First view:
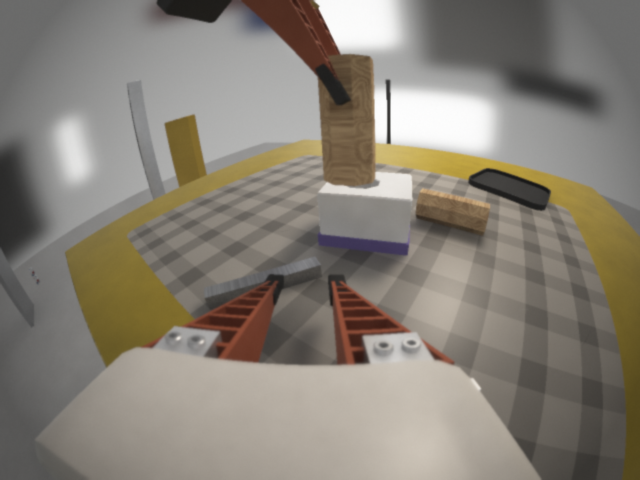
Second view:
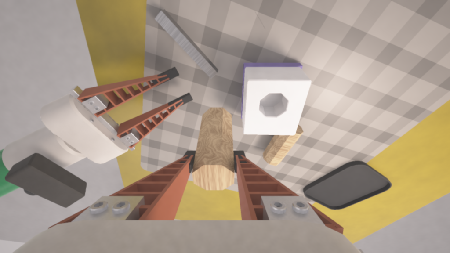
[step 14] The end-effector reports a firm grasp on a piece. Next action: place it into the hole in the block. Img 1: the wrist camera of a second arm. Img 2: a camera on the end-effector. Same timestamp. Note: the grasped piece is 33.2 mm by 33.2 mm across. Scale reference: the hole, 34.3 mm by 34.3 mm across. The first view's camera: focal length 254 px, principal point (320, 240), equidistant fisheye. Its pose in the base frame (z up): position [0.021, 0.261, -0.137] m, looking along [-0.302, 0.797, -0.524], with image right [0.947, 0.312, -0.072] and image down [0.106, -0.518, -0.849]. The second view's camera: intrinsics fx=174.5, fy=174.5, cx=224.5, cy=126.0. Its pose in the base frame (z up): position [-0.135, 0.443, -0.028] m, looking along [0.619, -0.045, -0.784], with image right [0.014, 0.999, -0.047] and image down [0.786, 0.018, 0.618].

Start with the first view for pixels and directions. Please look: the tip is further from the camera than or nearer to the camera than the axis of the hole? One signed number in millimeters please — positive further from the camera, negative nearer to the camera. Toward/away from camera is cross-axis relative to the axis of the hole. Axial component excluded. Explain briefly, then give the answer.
The first view: tip at (349, 178), hole at (361, 182)
The second view: tip at (217, 119), hole at (273, 105)
Let g be the gap along the axis, d the offset away from the first view's camera, and s the offset to the right in the first view
s ≈ -9.0 mm
In the first view it looks 2.2 mm out along the axis: 0.95 g + 0.32 d + 0.01 s = 2.2
In the second view it looks -64.4 mm across the axis (right is positive): 0.98 d - 0.21 s = -64.4
Solving: g = 25.2 mm, d = -67.6 mm
So: -67.6
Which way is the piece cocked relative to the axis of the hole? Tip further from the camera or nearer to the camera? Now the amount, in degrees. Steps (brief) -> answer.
If it were straight, the piece would be seen about 72° from end-on
It's seen about 75° from end-on
Its back end leans 75 - 72 = 3° further from the camera, so its tip points nearer to the camera
So: 3° nearer
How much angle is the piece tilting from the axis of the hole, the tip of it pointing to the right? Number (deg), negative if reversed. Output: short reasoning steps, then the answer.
Tip at (349, 178)
50 mm back along its center line: (347, 105)
If it were straight, that would be at (347, 105)
The difference has a component of 0.5 px to the right
At about 1.58 px/mm, that's 0.5 / 1.58 = 0.3 mm
Its back end leans asin(0.3 / 50) = 0° that way
So: 0
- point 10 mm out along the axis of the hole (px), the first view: (361, 172)
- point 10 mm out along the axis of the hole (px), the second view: (274, 110)
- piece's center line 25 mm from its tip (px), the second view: (216, 133)
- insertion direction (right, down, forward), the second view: [0.05, -0.62, 0.78]
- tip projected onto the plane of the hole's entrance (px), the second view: (218, 107)
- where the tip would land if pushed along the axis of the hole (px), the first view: (350, 212)
